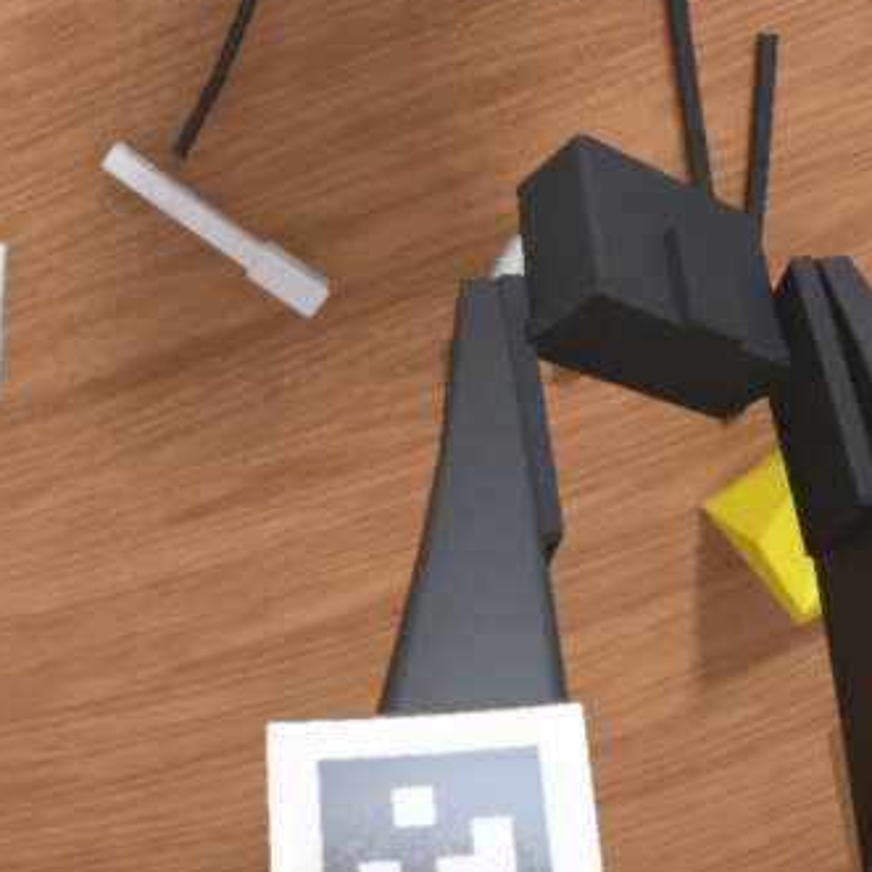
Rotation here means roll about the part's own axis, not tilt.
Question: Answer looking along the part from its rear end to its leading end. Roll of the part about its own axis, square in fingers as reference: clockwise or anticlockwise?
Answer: Clockwise
